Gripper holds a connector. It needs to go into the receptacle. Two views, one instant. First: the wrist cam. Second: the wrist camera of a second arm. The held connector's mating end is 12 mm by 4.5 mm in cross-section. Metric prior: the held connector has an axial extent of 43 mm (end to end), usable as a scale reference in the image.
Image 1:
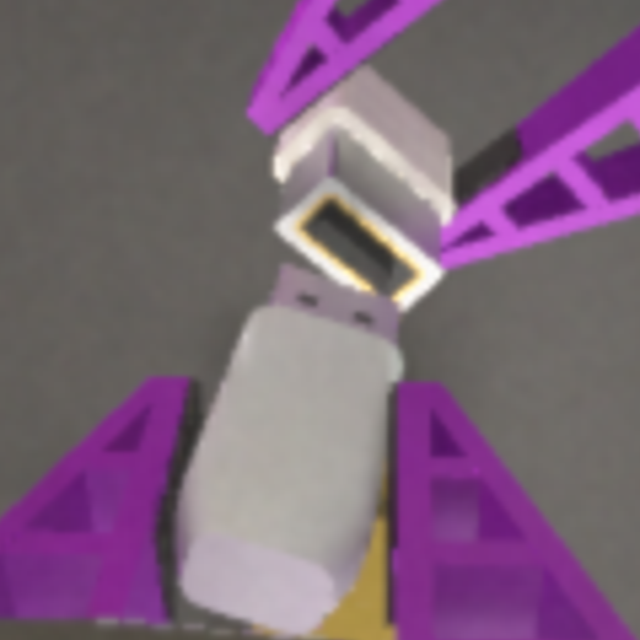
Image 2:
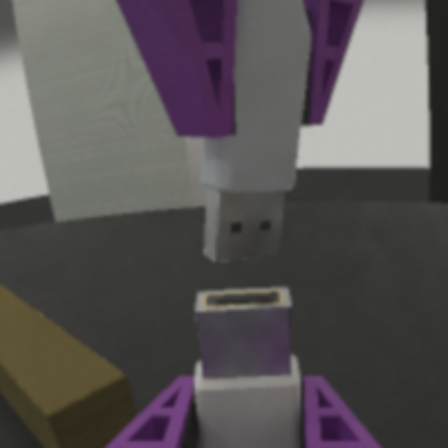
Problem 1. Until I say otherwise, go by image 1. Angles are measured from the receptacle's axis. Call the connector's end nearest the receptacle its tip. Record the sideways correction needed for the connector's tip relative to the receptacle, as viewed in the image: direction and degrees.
Left, 5°
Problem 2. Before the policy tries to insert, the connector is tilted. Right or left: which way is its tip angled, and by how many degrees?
Right, 5 degrees
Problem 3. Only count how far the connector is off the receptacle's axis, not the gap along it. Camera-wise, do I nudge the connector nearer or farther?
nearer
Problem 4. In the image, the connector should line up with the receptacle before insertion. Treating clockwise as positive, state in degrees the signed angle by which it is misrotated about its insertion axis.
-27°
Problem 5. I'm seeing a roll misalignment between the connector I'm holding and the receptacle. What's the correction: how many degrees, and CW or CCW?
27° CW
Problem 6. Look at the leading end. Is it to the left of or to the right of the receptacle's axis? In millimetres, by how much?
left, 1.8 mm
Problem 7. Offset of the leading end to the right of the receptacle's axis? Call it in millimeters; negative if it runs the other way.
-1.8
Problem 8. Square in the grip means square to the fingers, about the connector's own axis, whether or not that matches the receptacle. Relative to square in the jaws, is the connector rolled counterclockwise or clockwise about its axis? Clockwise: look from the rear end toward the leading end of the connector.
clockwise
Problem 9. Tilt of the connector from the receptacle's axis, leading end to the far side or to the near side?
far side
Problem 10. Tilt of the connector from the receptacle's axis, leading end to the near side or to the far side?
far side
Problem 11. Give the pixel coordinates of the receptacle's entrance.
x=360, y=250
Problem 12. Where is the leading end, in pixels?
x=336, y=301
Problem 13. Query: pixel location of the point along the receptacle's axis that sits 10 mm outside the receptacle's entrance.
x=356, y=302
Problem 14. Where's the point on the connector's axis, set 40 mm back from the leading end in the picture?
x=263, y=560
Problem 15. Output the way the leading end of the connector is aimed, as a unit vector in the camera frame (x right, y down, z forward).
[0.10, -0.59, 0.80]
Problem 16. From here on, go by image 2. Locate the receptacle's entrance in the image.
x=243, y=298
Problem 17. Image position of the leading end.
x=242, y=255
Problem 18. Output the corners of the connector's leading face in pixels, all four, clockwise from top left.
x=203, y=255, x=267, y=248, x=280, y=256, x=214, y=263
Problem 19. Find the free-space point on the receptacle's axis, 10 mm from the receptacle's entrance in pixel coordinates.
x=240, y=242
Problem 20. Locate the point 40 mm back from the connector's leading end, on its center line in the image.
x=263, y=12
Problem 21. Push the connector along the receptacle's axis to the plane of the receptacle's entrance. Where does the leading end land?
x=243, y=292
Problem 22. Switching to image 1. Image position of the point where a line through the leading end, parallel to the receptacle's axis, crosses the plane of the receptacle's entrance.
x=340, y=267
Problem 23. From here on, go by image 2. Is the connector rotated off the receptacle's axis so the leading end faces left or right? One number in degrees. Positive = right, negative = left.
-6
